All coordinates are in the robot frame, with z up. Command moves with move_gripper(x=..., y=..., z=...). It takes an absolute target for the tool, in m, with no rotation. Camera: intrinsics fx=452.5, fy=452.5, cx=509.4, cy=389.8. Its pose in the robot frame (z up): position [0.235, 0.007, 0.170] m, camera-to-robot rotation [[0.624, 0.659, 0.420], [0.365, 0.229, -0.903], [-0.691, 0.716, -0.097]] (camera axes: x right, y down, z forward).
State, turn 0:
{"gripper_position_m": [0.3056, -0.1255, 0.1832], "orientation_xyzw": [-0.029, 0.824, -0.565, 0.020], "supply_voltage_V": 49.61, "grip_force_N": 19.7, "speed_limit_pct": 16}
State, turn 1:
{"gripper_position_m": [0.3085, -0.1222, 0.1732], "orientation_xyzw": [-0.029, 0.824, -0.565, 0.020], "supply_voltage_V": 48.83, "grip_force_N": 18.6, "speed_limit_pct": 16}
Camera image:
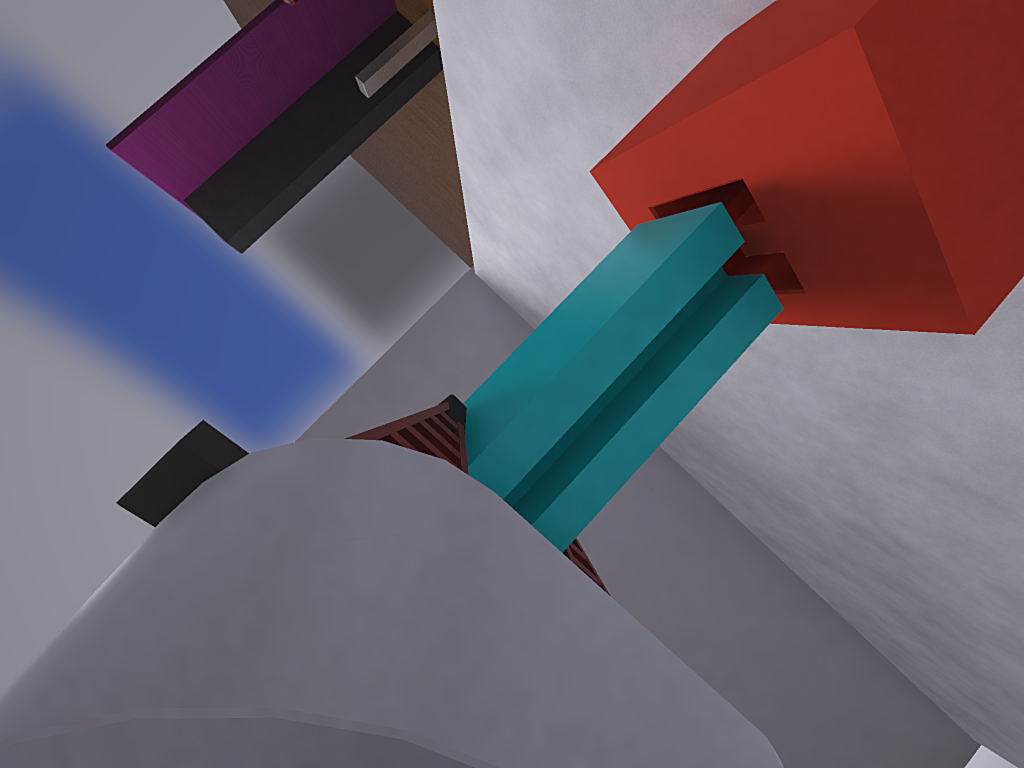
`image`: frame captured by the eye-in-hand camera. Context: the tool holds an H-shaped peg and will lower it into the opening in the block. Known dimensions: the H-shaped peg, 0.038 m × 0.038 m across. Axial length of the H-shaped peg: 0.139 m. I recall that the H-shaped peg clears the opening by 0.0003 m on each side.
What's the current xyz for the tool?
[0.3085, -0.1222, 0.1732]
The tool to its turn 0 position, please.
move_gripper(x=0.3056, y=-0.1255, z=0.1832)
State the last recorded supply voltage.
48.83 V
